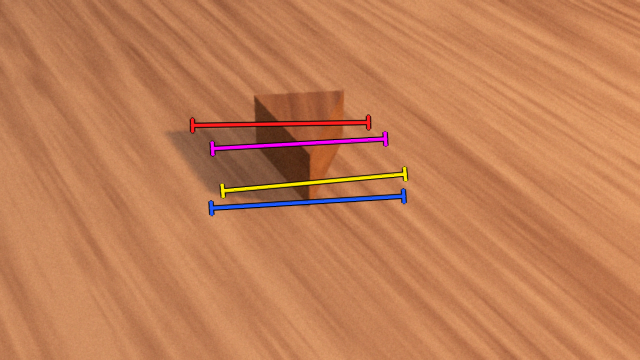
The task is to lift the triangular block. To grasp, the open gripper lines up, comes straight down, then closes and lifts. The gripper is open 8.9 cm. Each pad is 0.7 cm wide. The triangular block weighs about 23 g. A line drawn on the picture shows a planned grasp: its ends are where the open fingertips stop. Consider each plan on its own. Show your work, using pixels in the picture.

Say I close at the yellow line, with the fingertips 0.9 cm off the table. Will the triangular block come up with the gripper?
Open fingertips: [222, 190] and [405, 174]
Way in: clear.
The fingers overlap it by 2.3 cm from their tips.
Width at the pads: 1.0 cm
Once gripped, the pads press on it about 25° from head-on.
Weight: about 23 g
Center of mass: [302, 138], 2.7 cm horizontally from the middle of where it's gripped
The pads can hold that.
Answer: Yes

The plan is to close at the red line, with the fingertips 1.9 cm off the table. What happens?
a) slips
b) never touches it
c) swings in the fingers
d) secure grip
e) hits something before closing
Open fingertips: [192, 125] and [368, 122]
Way in: clear.
The fingers overlap it by 1.3 cm from their tips.
Width at the pads: 4.2 cm
Once gripped, the pads press on it about 15° from head-on.
Weight: about 23 g
Center of mass: [302, 138], 0.8 cm horizontally from the middle of where it's gripped
The pads can hold that.
Answer: d

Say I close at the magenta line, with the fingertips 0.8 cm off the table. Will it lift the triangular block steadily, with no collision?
Open fingertips: [212, 148] and [385, 138]
Way in: clear.
The fingers overlap it by 2.3 cm from their tips.
Width at the pads: 3.9 cm
Once gripped, the pads press on it about 25° from head-on.
Weight: about 23 g
Center of mass: [302, 138], 0.6 cm horizontally from the middle of where it's gripped
The pads can hold that.
Answer: Yes.
